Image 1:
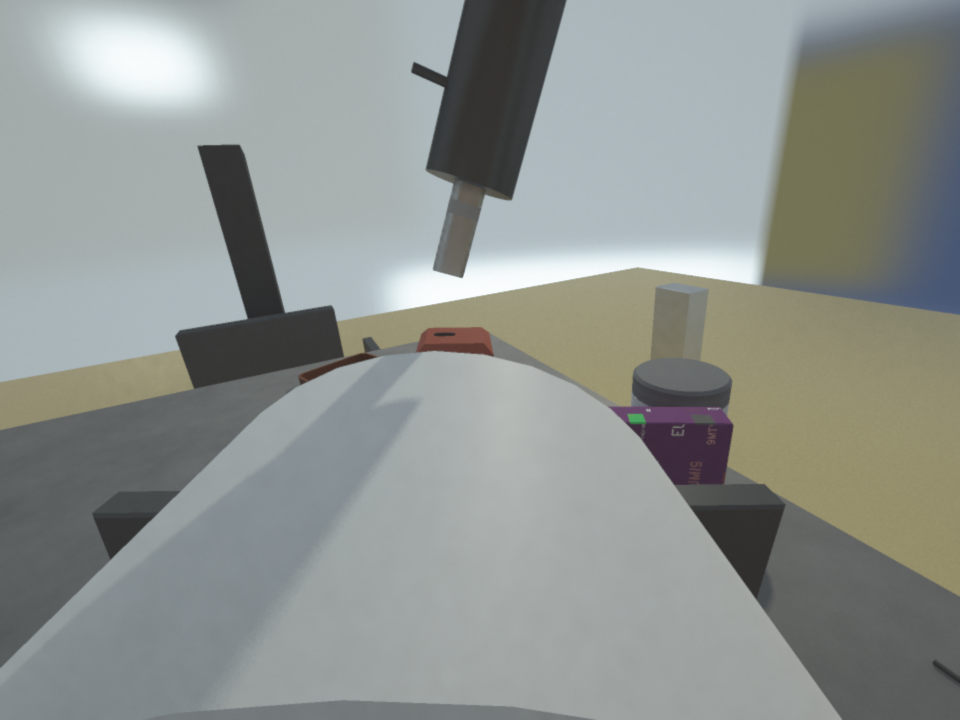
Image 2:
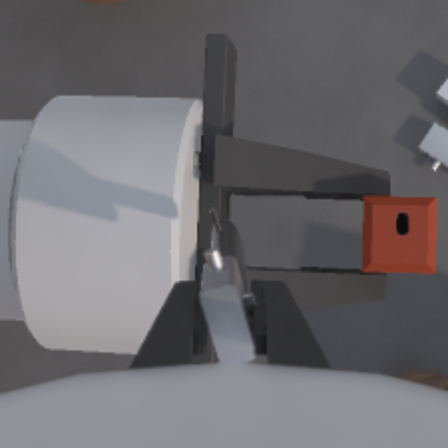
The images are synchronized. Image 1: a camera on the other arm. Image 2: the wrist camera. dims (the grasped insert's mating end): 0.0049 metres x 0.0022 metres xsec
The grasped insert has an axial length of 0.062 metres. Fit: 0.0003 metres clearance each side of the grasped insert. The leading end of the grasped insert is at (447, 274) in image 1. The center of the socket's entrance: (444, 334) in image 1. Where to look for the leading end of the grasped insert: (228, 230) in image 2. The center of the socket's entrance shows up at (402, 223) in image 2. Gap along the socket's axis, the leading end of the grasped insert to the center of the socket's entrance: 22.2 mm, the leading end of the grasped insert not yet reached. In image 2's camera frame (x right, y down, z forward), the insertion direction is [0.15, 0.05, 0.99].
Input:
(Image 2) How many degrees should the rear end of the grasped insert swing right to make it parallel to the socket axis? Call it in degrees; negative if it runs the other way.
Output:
-8
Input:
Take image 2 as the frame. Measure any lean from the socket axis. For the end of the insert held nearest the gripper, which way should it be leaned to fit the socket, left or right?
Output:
left
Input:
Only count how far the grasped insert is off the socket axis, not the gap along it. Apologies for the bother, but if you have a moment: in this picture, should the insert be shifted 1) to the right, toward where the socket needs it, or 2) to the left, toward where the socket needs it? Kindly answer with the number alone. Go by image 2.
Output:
1
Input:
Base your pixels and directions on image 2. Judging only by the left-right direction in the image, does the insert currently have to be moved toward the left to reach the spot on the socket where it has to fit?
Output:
No
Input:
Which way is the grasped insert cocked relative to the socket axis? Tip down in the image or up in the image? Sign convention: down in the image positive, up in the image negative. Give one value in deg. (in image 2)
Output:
-16
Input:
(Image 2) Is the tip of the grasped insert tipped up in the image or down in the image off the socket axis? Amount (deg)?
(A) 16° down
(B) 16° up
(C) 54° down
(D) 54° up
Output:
B
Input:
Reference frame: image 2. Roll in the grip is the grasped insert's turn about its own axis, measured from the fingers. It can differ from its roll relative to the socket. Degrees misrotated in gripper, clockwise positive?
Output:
-16°
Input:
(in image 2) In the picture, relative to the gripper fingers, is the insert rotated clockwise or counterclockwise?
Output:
It's rotated counterclockwise.
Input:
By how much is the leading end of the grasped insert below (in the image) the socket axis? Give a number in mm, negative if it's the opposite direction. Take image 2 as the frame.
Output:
+2.0
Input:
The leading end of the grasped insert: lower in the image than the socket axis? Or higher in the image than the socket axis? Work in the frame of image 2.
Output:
Lower
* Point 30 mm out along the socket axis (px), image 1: (440, 211)
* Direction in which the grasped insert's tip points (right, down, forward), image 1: [-0.26, 0.94, 0.19]
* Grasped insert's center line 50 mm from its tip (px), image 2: (228, 302)
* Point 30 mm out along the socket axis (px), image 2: (407, 220)
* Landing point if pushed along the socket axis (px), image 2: (241, 232)
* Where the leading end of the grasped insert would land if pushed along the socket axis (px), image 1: (451, 405)
